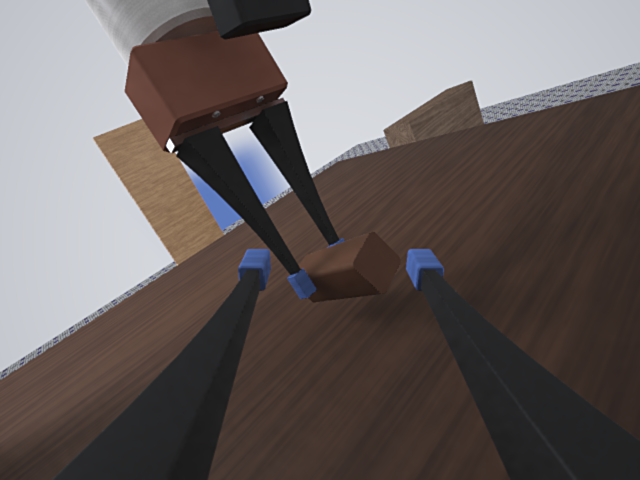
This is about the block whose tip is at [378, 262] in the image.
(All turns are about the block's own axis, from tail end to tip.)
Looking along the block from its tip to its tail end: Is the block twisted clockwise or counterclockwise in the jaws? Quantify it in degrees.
18 degrees counterclockwise
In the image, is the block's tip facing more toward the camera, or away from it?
Toward
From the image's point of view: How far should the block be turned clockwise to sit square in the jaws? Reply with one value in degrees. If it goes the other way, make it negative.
18
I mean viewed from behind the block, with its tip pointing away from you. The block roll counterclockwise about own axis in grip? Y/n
No
